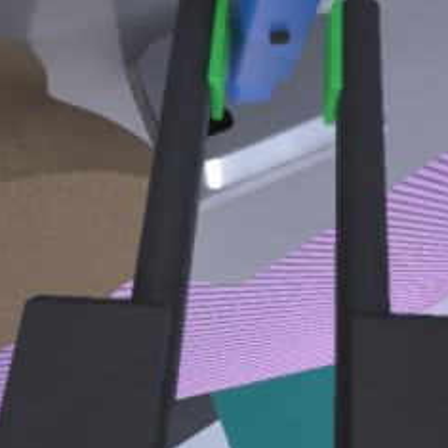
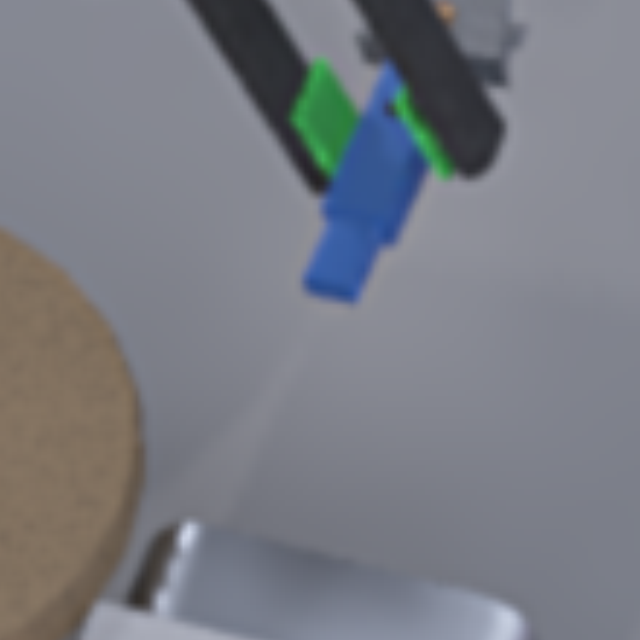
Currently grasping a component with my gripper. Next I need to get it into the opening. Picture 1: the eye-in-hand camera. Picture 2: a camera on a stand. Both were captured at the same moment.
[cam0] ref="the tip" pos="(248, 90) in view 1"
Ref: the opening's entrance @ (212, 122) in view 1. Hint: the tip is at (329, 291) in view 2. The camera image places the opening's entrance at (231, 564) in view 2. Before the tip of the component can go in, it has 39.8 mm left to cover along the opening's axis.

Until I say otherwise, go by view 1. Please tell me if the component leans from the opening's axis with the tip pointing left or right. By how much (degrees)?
Left, 7°
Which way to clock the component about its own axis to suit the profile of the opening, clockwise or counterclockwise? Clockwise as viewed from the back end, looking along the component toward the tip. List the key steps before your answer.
Across its tip, its midline runs from (227, 93) to (269, 87)
Matched to the opening, that would run from (228, 97) to (268, 83)
So it's rolled about 11° clockwise
Answer: Counterclockwise
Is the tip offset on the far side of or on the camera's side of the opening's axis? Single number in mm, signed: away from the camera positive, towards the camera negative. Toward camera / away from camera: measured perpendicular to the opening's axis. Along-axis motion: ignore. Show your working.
View 1: tip at (248, 90), opening at (212, 122)
View 2: tip at (329, 291), opening at (231, 564)
Let g be the gap along the axis, d the offset away from view 1's camera, and s the offset to the right in view 1
s ≈ 8.1 mm
In view 1 it looks 5.5 mm out along the axis: 0.47 g + 0.88 d - 0.04 s = 5.5
In view 2 it looks 42.6 mm out along the axis: 0.85 g - 0.45 d + 0.29 s = 42.6
Solving: g = 39.6 mm, d = -14.6 mm
Answer: -14.6
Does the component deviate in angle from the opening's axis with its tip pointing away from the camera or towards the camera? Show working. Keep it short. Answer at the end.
If it were straight, the component would be seen about 31° from end-on
It's seen about 25° from end-on
Its back end leans 31 - 25 = 6° towards the camera, so its tip points away from the camera
Answer: Away
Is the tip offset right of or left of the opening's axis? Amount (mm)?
Right, 8.1 mm
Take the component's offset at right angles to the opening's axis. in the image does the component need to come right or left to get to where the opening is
left
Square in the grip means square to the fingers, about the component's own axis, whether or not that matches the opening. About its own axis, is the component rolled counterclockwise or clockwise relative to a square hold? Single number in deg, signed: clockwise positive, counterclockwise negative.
-16
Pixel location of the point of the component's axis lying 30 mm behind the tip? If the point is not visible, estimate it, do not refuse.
(273, 11)
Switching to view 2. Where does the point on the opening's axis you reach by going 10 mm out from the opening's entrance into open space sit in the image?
(252, 510)
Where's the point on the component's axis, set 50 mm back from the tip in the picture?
(447, 25)
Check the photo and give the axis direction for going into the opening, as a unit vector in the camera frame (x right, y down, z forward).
[-0.31, 0.79, -0.53]
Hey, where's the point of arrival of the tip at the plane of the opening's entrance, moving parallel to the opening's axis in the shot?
(246, 501)
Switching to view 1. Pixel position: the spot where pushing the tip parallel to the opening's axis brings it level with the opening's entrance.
(248, 176)
